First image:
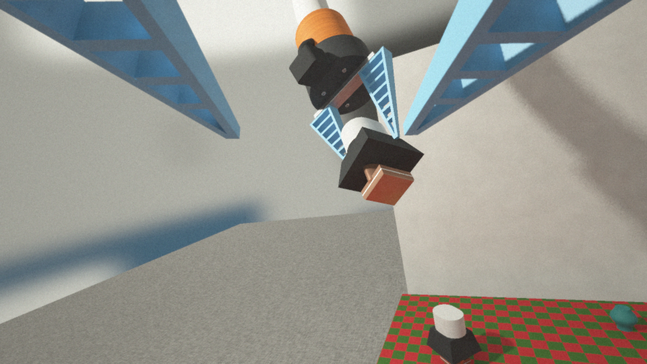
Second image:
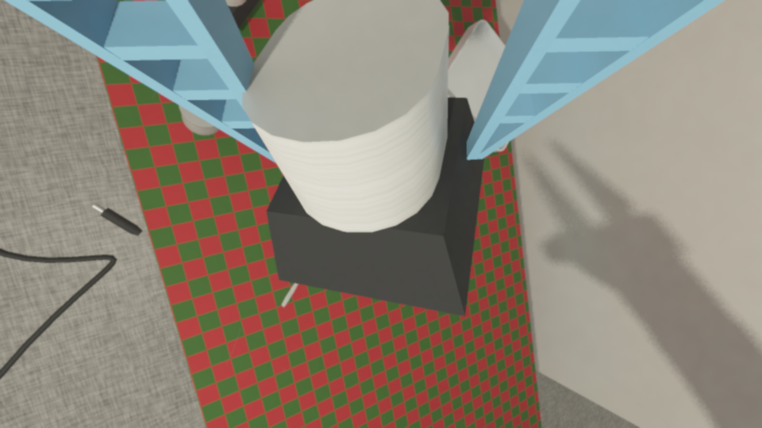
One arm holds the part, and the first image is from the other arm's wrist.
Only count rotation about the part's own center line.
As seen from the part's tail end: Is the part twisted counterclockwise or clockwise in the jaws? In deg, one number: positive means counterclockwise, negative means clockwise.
-15

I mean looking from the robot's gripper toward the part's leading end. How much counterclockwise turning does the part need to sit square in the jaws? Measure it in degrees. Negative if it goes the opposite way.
15

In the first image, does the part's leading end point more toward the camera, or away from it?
toward

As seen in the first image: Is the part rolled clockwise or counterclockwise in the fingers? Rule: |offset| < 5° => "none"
counterclockwise

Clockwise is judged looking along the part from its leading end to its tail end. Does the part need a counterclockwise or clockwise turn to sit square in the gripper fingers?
clockwise
